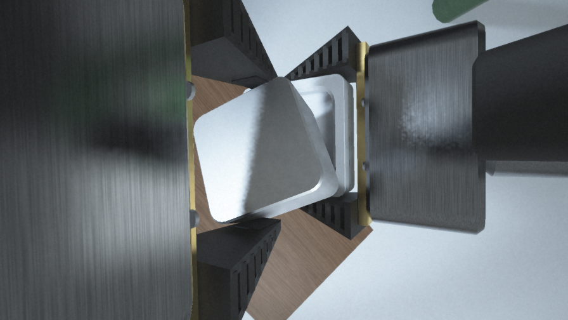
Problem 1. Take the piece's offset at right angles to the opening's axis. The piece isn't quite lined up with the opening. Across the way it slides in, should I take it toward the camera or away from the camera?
away
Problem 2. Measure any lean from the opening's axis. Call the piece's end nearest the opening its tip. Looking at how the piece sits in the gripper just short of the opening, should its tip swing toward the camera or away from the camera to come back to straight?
Its tip should swing 6° toward the camera.
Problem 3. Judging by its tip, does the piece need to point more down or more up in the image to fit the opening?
up
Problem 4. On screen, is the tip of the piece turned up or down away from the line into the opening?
down
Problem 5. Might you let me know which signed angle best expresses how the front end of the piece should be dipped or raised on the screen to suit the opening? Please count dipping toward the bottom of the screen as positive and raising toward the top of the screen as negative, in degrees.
-12°
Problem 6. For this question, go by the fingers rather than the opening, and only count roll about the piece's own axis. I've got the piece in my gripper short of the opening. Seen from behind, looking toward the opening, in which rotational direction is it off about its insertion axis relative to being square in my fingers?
Counter-clockwise
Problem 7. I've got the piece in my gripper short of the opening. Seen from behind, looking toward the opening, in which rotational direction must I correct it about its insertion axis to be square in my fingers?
Clockwise
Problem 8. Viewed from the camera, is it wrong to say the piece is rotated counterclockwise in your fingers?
No
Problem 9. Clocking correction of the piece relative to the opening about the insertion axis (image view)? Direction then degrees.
CW 22 deg
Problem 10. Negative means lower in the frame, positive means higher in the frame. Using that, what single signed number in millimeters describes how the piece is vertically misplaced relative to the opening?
-14.7 mm
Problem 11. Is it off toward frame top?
No
